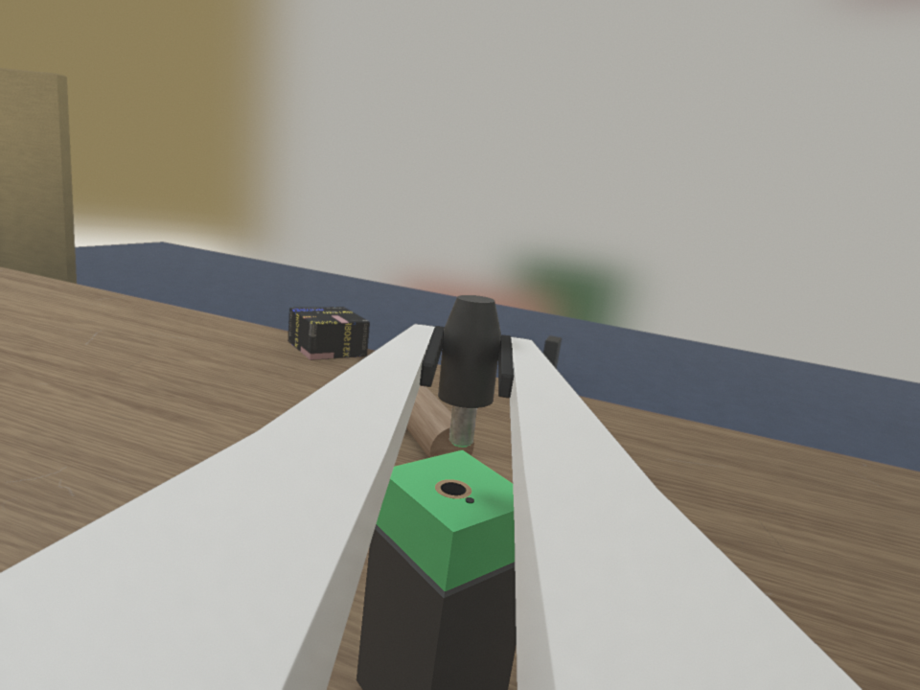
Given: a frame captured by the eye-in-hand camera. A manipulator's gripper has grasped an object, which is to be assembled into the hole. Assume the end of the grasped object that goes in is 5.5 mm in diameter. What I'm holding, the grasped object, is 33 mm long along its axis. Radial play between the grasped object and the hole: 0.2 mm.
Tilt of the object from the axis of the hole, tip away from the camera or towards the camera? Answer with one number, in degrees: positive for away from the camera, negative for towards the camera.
0
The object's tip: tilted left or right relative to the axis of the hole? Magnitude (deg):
right, 2 degrees
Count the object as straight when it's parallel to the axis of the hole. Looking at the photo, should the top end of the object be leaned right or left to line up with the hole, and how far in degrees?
Right, 2°
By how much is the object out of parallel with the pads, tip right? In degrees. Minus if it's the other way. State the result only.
2
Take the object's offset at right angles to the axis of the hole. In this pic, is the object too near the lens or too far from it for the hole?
Too far
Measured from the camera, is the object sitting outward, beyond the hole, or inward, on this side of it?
Outward
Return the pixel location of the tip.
[460, 443]
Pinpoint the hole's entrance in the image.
[453, 488]
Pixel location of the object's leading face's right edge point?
[469, 444]
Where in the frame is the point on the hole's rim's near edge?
[452, 495]
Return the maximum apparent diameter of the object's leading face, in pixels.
17 px
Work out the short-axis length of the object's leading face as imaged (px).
7 px
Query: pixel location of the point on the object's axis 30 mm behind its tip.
[474, 313]
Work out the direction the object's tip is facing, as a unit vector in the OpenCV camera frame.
[-0.09, 0.96, 0.26]
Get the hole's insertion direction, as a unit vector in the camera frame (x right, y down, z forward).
[-0.13, 0.96, 0.26]
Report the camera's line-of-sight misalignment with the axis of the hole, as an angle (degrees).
61 degrees
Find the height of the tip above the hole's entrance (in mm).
10 mm
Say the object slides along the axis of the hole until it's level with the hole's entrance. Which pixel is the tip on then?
[455, 483]
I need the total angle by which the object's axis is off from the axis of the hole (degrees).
2 degrees
